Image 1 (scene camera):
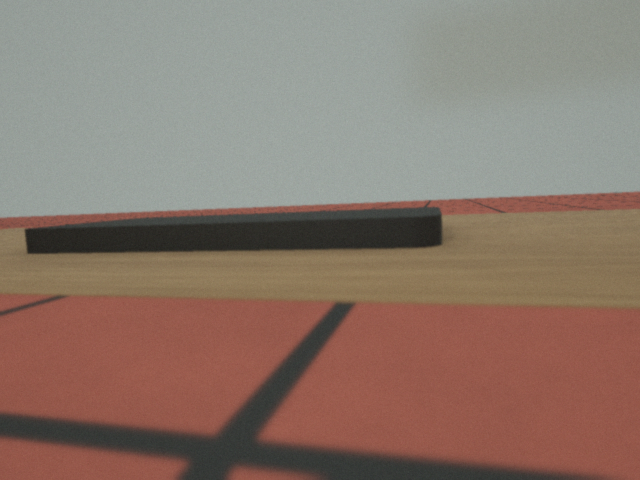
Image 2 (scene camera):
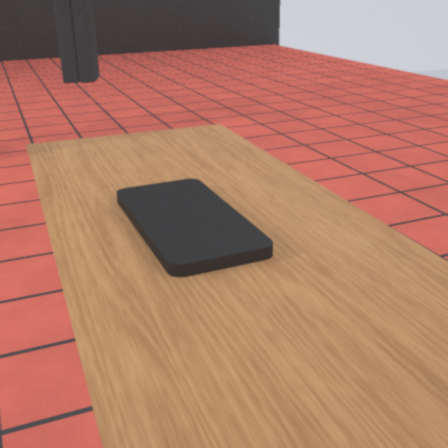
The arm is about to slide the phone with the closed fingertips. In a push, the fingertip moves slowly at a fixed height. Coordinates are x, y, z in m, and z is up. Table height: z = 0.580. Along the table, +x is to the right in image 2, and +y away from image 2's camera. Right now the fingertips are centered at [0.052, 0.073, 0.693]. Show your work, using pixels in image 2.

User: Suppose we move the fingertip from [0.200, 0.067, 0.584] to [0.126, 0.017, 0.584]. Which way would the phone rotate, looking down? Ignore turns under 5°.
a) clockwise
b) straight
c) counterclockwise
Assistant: Center of mass: [186, 219]
Path: [296, 228] to [193, 260]
Looking along the push, its line passes 0.062 m left of the center of mass.
Pushing on the left turns it clockwise.
Answer: a
